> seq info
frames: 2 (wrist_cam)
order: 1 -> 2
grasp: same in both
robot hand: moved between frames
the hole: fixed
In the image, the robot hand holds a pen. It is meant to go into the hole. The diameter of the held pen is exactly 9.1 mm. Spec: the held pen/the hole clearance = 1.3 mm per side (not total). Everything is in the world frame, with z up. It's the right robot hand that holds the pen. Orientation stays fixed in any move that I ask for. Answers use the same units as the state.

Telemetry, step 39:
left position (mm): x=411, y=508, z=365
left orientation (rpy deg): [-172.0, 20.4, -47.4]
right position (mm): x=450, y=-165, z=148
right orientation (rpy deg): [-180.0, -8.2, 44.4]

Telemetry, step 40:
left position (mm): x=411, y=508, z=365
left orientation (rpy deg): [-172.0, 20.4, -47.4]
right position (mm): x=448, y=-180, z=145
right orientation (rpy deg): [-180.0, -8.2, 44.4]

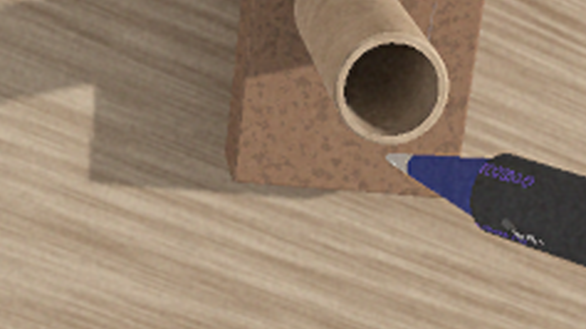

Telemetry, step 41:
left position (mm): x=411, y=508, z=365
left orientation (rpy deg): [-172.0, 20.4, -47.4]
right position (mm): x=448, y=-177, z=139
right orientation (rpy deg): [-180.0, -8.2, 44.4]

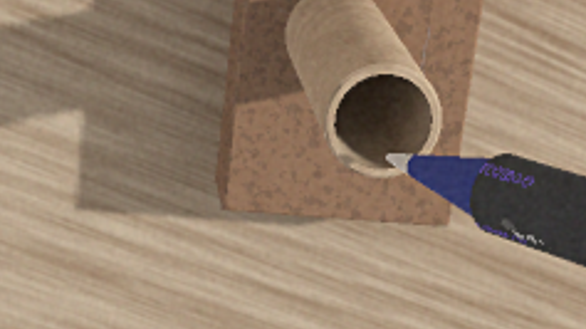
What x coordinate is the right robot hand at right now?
448 mm
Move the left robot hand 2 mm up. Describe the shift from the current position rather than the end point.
x=0, y=0, z=2
